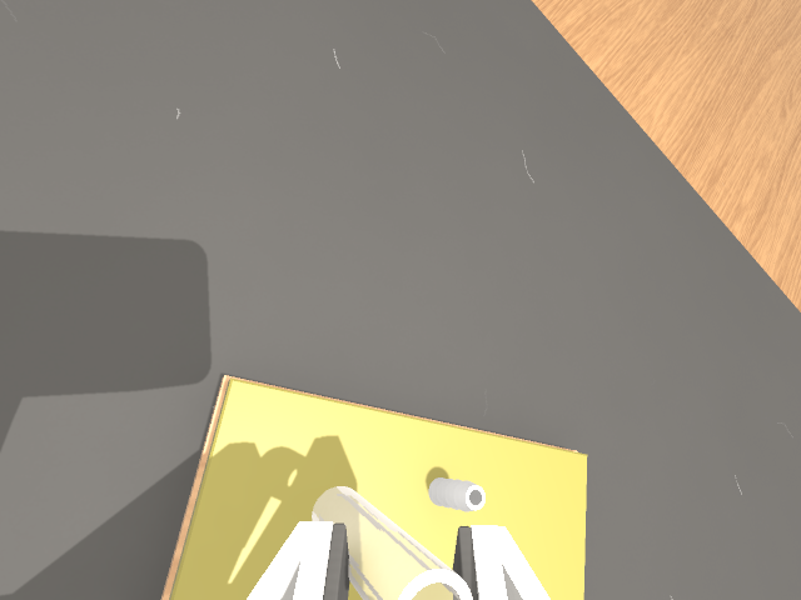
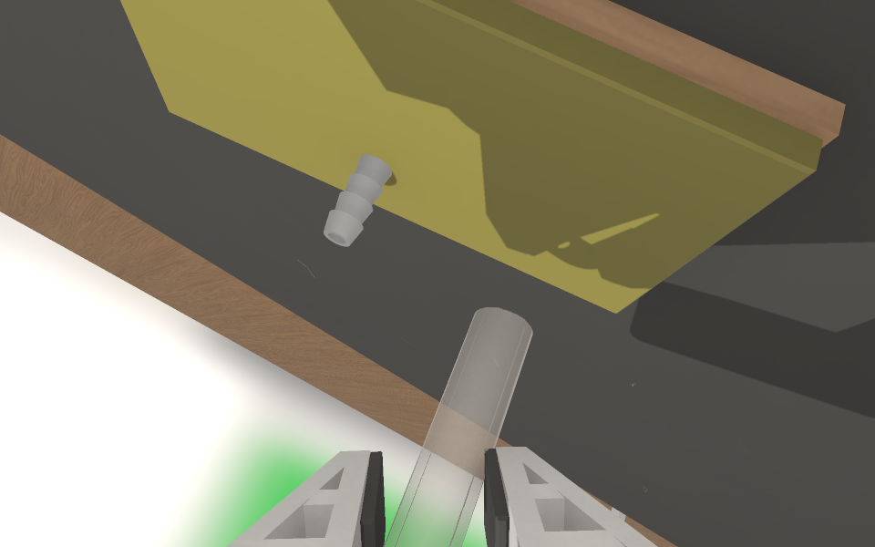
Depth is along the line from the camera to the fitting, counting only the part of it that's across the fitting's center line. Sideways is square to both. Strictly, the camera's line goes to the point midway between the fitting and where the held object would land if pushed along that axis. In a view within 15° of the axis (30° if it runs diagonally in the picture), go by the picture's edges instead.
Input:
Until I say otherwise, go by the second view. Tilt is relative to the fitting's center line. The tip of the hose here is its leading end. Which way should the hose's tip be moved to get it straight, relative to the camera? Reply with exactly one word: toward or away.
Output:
toward

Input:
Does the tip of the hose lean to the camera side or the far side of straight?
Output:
It leans to the far side, by 8°.

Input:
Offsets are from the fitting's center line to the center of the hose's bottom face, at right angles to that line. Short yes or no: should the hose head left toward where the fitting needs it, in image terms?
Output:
Yes

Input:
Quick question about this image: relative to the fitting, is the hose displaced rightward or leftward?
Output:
It's displaced rightward.

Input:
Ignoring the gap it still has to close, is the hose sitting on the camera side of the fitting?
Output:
Yes

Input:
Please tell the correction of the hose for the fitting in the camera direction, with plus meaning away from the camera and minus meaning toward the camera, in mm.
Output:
+8 mm

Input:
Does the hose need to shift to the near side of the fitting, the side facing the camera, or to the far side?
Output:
far
